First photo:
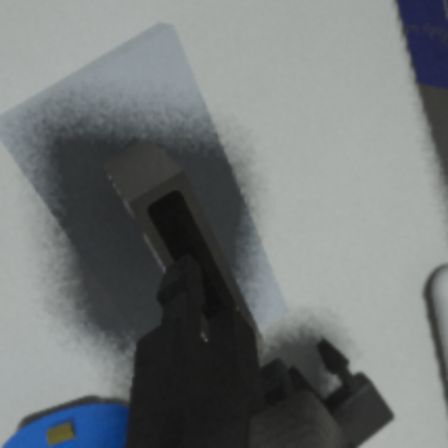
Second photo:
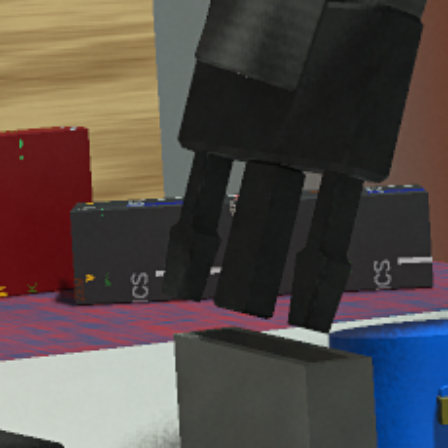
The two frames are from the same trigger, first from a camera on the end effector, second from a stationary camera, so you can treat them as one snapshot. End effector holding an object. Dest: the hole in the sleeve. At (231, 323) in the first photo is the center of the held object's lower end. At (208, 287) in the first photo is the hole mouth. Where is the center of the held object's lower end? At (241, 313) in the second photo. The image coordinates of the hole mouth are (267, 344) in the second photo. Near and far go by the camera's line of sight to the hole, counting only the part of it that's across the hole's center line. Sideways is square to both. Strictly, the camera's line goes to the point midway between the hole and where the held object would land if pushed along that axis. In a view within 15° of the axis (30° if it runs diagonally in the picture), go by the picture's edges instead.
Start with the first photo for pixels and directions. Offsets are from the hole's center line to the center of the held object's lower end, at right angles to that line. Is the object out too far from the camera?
Yes
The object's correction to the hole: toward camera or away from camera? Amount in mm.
Toward camera, 7 mm.
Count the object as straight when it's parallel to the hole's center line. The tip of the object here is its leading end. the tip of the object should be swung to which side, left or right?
left
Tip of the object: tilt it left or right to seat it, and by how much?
Left by 18°
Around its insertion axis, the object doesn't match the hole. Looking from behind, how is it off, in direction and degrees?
Counter-clockwise by 13°
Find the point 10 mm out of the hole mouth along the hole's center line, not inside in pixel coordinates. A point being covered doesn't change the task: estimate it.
(227, 312)
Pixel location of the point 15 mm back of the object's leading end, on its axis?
(236, 378)
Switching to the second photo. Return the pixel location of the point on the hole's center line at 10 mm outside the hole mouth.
(263, 272)
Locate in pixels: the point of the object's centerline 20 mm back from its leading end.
(274, 174)
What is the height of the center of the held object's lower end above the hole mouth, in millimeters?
4
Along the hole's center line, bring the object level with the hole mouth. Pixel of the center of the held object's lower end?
(243, 339)
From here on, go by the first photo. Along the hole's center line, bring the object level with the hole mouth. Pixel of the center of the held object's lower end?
(224, 314)
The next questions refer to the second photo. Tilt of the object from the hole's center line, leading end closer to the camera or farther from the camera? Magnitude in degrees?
8 degrees closer
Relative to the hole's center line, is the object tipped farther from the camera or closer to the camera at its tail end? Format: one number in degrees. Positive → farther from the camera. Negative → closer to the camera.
8
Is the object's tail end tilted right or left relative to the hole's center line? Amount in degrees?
17 degrees right
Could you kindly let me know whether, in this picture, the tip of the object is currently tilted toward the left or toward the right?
The tip is tilted toward the left.
